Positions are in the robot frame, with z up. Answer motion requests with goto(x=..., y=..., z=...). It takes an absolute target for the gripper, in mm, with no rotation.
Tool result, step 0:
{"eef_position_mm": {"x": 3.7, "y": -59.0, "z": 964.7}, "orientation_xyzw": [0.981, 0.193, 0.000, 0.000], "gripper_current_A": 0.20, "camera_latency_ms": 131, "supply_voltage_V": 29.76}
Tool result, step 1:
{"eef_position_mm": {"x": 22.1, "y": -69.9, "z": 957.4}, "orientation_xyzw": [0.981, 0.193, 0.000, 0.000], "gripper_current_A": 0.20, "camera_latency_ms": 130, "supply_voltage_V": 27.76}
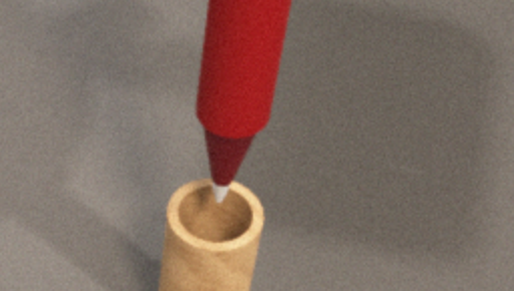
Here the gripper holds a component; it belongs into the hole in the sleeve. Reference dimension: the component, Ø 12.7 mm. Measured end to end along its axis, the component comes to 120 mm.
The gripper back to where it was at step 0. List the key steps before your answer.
Now at {"x": 22.1, "y": -69.9, "z": 957.4}
Move by {"x": -18.4, "y": 10.9, "z": 7.3}
x: 22.1 - 18.4 = 3.7
y: -69.9 + 10.9 = -59.0
z: 957.4 + 7.3 = 964.7
So: goto(x=3.7, y=-59.0, z=964.7)
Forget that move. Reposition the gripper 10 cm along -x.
goto(x=-77.9, y=-69.9, z=957.4)
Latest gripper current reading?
0.20 A
